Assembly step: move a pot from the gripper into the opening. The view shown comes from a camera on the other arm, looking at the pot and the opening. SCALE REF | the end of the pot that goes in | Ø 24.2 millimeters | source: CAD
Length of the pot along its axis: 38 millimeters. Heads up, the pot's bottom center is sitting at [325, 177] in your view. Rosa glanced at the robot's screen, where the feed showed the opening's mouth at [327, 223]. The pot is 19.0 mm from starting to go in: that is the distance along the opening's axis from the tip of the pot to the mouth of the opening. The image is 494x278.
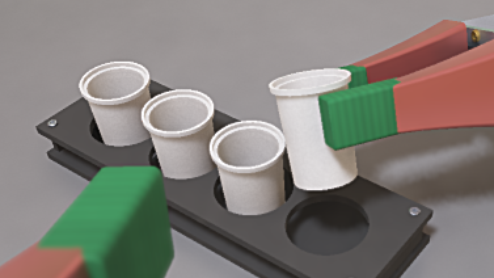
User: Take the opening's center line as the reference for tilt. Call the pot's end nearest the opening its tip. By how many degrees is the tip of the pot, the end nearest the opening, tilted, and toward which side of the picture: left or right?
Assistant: 6° to the right

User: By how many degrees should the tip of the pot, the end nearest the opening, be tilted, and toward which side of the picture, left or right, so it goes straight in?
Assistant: 6° to the left

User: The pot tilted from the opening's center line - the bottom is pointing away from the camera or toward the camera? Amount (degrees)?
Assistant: toward, 22°

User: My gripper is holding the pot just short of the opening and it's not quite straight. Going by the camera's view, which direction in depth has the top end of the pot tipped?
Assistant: Away from the camera

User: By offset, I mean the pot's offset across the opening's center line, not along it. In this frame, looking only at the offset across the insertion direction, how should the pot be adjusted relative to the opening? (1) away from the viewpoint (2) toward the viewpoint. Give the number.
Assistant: 2

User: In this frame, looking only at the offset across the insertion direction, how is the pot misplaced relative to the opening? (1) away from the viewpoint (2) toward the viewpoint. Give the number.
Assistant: 1

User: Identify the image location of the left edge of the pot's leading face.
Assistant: [294, 182]

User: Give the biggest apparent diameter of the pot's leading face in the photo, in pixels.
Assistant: 63 px

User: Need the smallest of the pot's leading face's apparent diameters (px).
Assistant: 22 px

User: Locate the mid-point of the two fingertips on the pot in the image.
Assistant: [308, 113]

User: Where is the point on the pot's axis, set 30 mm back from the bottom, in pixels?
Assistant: [313, 100]

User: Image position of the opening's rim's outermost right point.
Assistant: [369, 221]

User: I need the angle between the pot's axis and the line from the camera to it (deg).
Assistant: 70°

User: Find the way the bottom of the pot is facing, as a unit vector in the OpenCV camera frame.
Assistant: [0.13, 0.90, 0.42]

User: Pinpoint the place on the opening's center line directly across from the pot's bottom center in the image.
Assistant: [325, 188]

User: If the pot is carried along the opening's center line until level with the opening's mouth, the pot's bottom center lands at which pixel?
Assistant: [327, 212]

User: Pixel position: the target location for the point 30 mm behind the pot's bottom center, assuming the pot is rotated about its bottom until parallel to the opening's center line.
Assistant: [322, 114]
